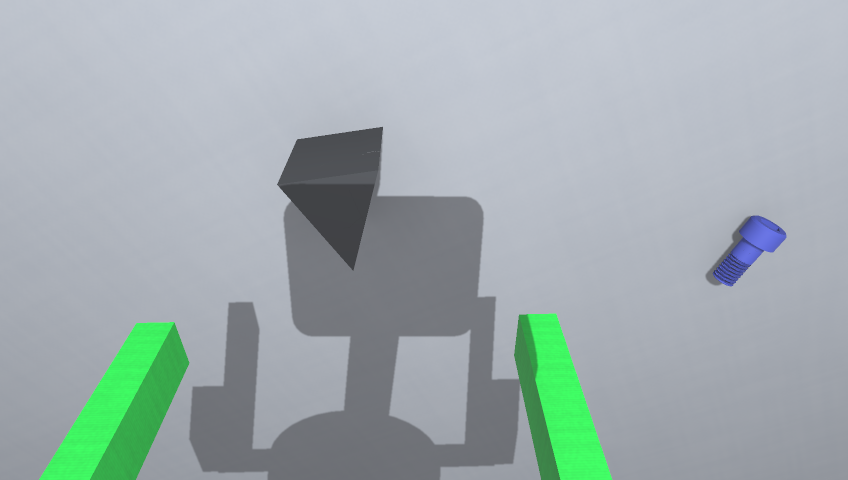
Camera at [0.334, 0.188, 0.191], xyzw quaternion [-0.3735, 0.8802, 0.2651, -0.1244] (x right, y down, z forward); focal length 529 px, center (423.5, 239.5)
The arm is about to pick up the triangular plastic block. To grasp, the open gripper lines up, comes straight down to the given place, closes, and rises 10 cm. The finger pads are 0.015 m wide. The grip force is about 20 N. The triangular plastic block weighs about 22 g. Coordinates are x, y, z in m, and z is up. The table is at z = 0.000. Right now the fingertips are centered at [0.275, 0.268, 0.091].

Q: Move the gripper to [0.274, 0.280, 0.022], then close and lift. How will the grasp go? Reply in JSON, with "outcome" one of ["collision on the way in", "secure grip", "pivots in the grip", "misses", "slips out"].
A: {"outcome": "secure grip"}

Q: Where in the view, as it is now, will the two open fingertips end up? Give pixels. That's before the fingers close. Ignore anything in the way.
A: [234, 227] and [463, 222]

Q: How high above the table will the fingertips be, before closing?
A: 0.022 m

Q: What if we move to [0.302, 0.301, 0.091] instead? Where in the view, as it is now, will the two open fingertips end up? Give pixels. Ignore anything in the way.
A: [21, 353] and [351, 345]

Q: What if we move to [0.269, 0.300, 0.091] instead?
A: [140, 410] and [440, 403]
